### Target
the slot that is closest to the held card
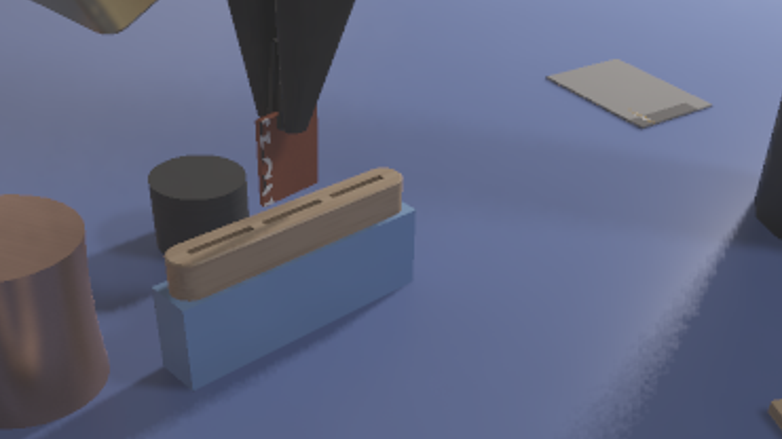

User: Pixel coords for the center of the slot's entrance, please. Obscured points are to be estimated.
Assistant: x=292, y=211
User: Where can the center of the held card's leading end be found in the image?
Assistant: x=290, y=193
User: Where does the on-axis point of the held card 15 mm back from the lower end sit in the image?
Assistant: x=288, y=155
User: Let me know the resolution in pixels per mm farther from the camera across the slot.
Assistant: 1.5
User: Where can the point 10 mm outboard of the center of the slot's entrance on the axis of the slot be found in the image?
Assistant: x=291, y=186
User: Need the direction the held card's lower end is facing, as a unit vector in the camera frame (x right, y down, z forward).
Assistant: [-0.12, 0.77, 0.63]
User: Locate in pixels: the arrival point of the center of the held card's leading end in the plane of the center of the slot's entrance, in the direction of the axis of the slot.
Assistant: x=290, y=213
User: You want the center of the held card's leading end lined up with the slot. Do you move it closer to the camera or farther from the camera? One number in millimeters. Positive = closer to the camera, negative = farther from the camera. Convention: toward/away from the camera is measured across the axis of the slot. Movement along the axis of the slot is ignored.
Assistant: -1.4
